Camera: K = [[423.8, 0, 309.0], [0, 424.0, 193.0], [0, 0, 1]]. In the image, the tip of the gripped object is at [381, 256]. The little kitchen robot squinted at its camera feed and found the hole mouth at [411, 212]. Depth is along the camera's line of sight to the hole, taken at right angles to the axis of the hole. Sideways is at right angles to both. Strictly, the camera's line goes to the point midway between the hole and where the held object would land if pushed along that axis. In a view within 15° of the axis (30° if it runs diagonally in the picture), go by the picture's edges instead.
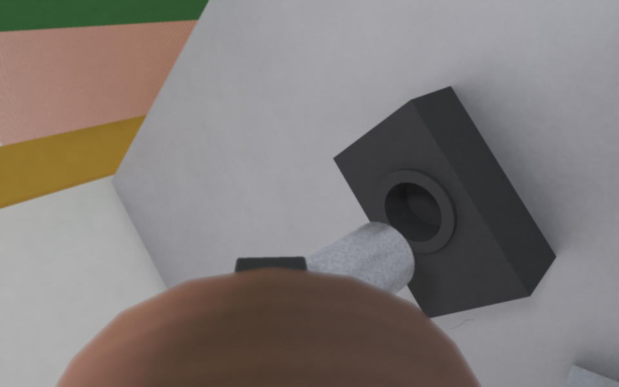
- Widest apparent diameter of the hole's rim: 65 px
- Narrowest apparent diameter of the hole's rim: 51 px

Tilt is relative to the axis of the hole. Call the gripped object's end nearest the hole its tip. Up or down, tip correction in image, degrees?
Up 2.5°

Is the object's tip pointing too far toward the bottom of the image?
Yes

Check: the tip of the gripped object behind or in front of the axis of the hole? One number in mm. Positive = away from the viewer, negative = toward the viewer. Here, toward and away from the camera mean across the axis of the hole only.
-6.9

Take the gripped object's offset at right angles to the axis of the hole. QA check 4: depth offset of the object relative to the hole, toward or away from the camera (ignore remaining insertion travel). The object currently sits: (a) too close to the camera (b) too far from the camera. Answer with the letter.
a
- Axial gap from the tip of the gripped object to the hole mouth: 45.9 mm
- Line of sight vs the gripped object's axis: 40.0 degrees
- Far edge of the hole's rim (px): [392, 227]
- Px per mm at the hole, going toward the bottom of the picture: 1.9
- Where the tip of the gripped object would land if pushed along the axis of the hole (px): [430, 219]

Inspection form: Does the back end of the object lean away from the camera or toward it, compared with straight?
The back end leans 4.4° toward the camera.
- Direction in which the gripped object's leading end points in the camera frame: [0.66, -0.25, 0.71]
